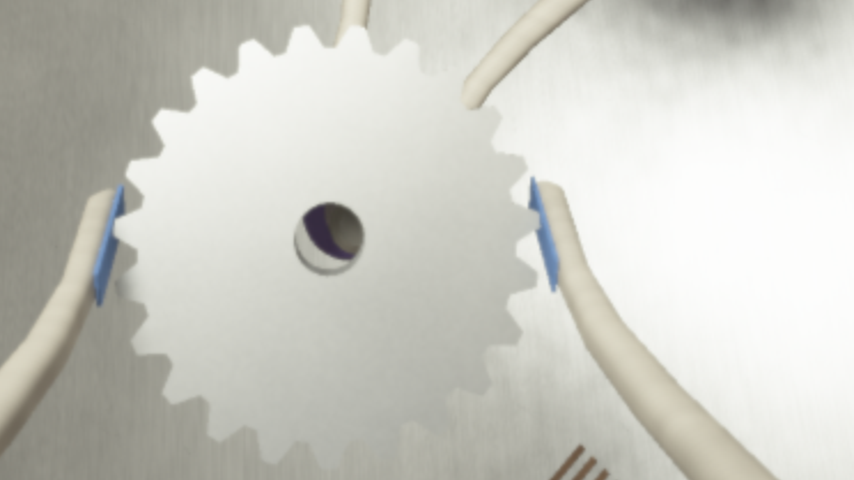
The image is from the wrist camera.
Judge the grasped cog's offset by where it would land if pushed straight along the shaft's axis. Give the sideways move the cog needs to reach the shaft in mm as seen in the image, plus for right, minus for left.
+4.8 mm
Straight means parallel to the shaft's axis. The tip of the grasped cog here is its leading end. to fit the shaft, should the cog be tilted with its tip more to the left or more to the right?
left
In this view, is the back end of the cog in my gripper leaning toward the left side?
Yes
